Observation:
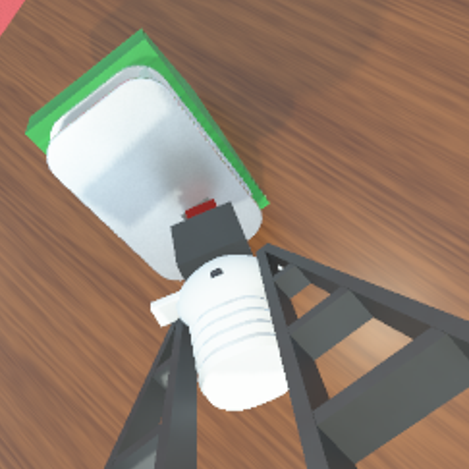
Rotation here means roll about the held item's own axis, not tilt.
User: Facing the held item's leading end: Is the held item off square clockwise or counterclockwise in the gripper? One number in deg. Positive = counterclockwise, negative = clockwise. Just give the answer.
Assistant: 18.8
